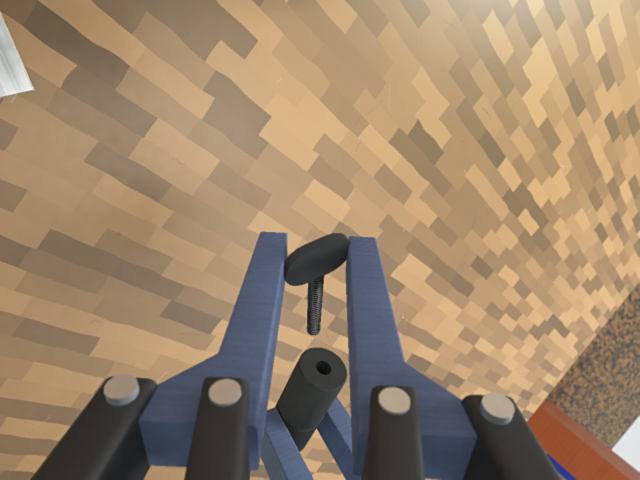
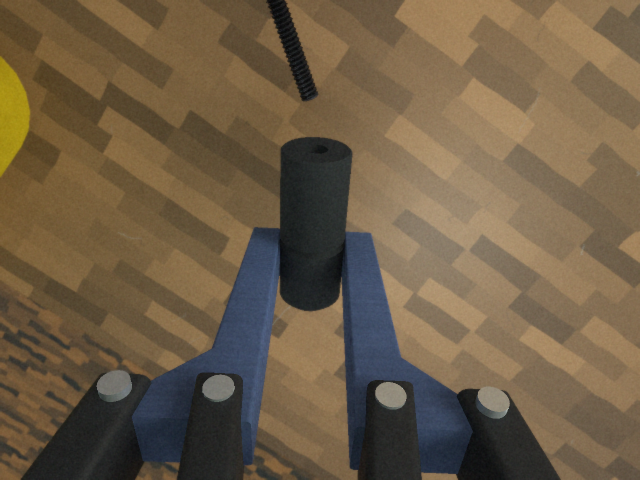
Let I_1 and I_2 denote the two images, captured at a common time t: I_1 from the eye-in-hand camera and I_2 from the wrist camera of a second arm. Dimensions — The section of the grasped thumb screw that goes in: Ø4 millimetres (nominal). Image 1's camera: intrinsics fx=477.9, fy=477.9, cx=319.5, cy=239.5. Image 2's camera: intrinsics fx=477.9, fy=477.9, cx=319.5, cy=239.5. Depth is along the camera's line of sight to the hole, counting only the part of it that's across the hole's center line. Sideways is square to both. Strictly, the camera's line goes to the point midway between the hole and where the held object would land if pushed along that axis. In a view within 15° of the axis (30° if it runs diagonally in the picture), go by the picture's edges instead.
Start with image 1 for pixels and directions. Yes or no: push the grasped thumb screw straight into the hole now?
No. Tilt the grasped thumb screw's back end 10 deg to the right and 19 deg away from the viewer, pivoting on its tip. Move the grasped thumb screw 7.7 mm to the right and 3.2 mm toward the viewer. Then push it straight in.
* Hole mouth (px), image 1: [323, 367]
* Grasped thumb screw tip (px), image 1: [313, 329]
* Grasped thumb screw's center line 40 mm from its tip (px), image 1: [317, 244]
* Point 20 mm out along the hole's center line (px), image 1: [348, 323]
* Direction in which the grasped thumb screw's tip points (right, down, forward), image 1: [-0.04, 0.62, 0.78]
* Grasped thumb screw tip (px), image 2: [310, 97]
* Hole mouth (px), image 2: [316, 149]
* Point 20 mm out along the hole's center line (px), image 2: [321, 47]
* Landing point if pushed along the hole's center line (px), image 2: [308, 135]
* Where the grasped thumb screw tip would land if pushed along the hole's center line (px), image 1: [304, 347]

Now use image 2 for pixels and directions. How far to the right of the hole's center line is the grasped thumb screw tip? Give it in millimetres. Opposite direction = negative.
-1.8
